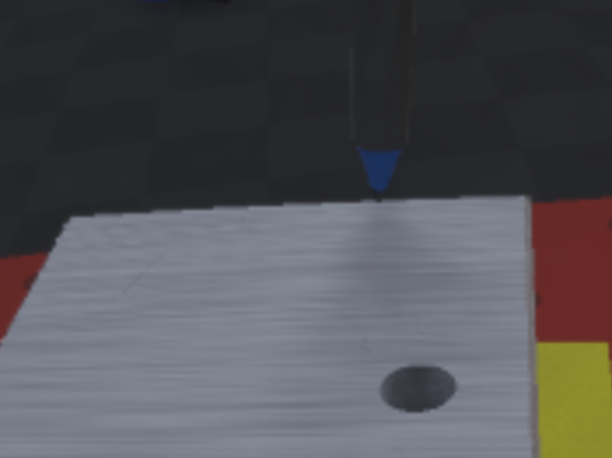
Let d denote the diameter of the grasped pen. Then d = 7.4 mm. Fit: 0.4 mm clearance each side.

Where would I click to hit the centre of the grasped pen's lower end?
[378, 200]
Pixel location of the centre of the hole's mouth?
[417, 387]
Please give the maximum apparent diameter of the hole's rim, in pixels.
77 px
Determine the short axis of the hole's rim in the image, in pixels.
47 px
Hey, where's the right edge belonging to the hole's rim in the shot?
[456, 383]
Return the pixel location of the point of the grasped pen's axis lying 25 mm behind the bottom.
[382, 36]
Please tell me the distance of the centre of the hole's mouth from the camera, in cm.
12.8 cm
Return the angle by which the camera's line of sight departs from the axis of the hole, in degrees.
52 degrees
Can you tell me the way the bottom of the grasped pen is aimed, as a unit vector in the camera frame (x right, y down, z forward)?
[-0.06, 0.71, 0.71]
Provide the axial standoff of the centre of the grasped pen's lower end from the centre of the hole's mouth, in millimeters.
0.4 mm
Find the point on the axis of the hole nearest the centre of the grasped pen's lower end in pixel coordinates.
[417, 384]
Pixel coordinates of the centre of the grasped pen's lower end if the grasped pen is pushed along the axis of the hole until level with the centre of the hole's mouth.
[379, 203]
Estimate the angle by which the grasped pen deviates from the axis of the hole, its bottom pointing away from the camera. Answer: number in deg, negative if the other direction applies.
+7
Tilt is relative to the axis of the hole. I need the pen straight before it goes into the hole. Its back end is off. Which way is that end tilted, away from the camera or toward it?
Toward the camera.
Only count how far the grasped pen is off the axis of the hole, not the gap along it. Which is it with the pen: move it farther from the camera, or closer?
Move it closer to the camera, 40.8 mm.
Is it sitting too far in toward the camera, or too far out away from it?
Too far out away from it
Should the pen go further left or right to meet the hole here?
right
